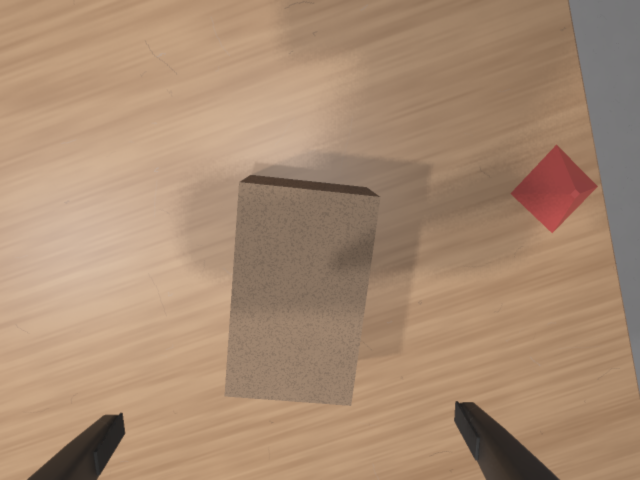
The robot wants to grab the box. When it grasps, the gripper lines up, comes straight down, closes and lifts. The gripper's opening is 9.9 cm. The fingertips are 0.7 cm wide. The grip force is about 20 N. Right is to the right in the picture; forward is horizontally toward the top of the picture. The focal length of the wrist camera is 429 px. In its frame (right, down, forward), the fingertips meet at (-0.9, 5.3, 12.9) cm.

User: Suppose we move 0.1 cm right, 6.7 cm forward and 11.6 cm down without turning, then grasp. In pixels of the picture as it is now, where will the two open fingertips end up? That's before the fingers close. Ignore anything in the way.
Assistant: (202, 170) and (389, 167)

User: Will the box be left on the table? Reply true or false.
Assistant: true

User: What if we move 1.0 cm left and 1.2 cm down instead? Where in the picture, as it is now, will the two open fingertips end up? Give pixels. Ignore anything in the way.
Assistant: (106, 399) and (410, 389)

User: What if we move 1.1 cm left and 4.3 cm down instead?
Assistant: (138, 353) and (389, 346)
